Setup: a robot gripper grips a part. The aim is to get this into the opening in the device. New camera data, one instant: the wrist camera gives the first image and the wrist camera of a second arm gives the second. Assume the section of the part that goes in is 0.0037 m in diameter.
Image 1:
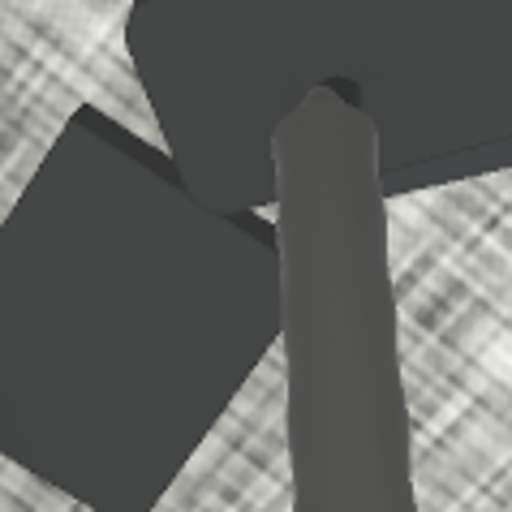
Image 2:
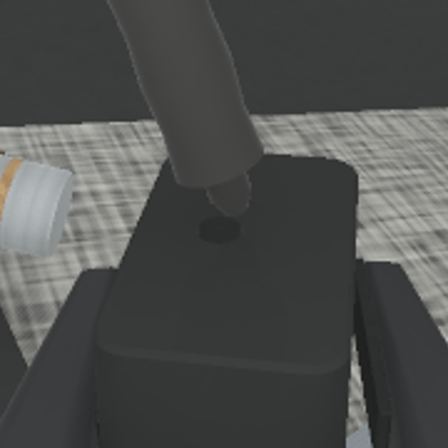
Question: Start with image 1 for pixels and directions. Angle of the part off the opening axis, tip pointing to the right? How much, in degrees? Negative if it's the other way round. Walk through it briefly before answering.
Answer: Tip at (321, 96)
30 mm back along its center line: (347, 422)
If it were straight, that would be at (313, 313)
The difference has a component of 37.1 px to the right
At about 16.2 px/mm, that's 37.1 / 16.2 = 2.3 mm
Its back end leans asin(2.3 / 30) = 4° that way, so its tip points to the left
Answer: -4

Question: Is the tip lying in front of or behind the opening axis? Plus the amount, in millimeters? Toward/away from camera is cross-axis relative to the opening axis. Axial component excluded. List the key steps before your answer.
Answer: Image 1: tip at (321, 96), opening at (338, 99)
Image 2: tip at (236, 209), opening at (219, 229)
Let g be the gap along the axis, d the offset away from image 1's camera, and s the offset to the right in image 1
s ≈ -1.3 mm
In image 1 it looks -0.3 mm out along the axis: 0.43 g + 0.9 d + 0.01 s = -0.3
In image 2 it looks 1.7 mm out along the axis: 0.82 g + 0.27 d - 0.5 s = 1.7
Solving: g = 1.6 mm, d = -1.1 mm
Answer: 1.1 mm in front

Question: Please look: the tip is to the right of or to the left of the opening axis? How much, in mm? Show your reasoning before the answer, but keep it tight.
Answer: Tip at (321, 96), opening at (338, 99)
Gap along the axis ≈ 1.6 mm
Pushed straight in, it lands at (321, 87)
Its miss has a component of 16.7 px to the left
Scale that way ≈ 12.94 px/mm
Offset = 16.7 / 12.94 = 1.3 mm
Answer: 1.3 mm left

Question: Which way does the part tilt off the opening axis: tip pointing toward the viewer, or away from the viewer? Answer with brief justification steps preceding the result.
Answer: Tip at (321, 96)
30 mm back along its center line: (347, 422)
If it were straight, that would be at (313, 313)
The difference has a component of 123.2 px away from the viewer
At about 13.22 px/mm, that's 123.2 / 13.22 = 9.3 mm
Its back end leans asin(9.3 / 30) = 18° that way, so its tip points toward the viewer
Answer: Toward
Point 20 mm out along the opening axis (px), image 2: (217, 12)
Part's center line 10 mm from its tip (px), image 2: (199, 107)
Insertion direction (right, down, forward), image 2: [-0.01, 0.92, 0.39]
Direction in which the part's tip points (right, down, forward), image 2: [0.31, 0.90, 0.31]
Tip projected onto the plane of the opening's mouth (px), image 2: (236, 225)

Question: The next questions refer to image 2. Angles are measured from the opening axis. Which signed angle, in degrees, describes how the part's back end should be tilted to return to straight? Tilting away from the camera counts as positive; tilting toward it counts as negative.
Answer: -5°

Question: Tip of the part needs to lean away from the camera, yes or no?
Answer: Yes
